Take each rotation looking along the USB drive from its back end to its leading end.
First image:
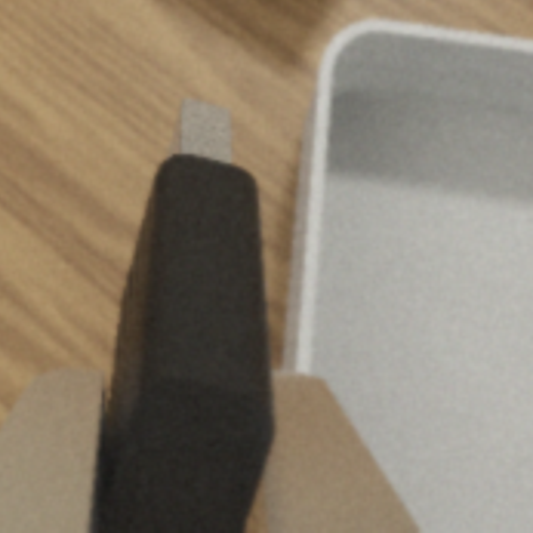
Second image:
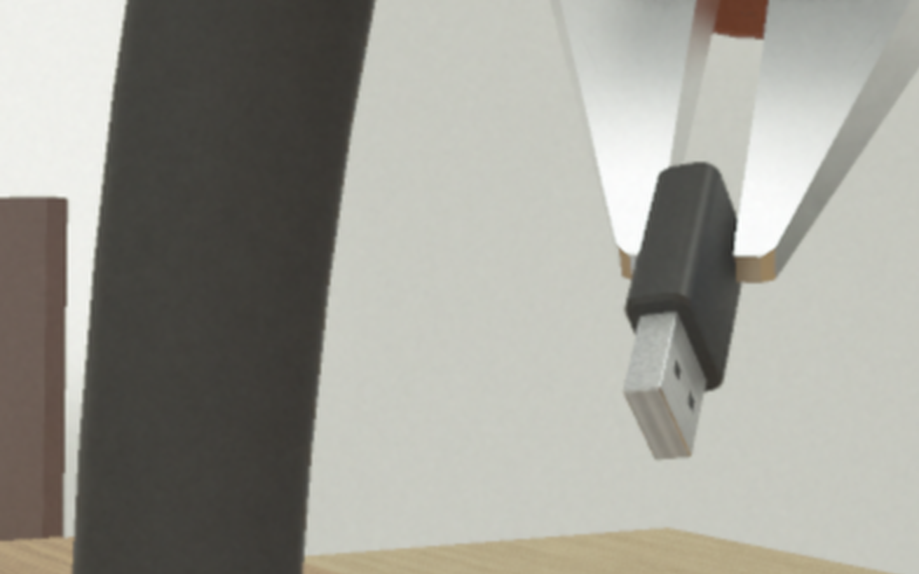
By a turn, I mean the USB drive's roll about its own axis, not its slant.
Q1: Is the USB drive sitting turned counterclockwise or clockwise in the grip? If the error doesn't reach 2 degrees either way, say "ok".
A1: clockwise
